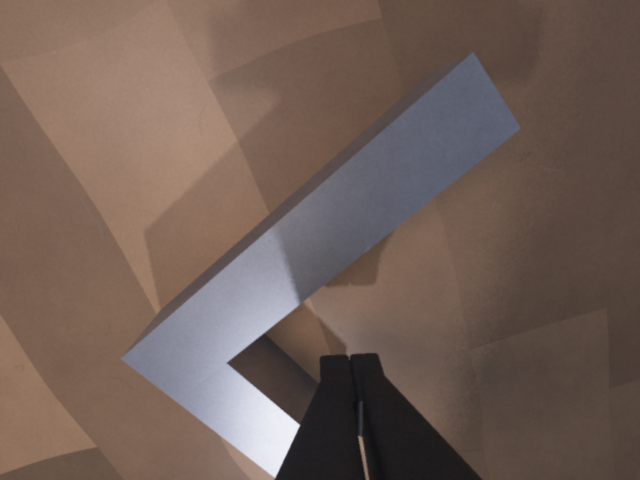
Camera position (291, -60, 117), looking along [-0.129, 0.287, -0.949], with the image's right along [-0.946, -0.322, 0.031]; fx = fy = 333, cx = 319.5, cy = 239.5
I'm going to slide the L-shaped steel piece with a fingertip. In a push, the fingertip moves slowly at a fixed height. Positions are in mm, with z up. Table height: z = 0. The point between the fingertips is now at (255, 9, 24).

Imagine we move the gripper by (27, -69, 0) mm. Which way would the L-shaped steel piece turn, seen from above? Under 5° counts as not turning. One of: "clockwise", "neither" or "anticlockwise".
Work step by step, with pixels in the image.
The push goes from (349, 370) to (343, 140).
In the image, it goes mostly up.
The center of mass is at (291, 296). Projected to the push's height, it's at (289, 311).
The push's line passes right of the center of mass.
Pushing up, right of the center of mass, turns it counterclockwise.
Answer: anticlockwise
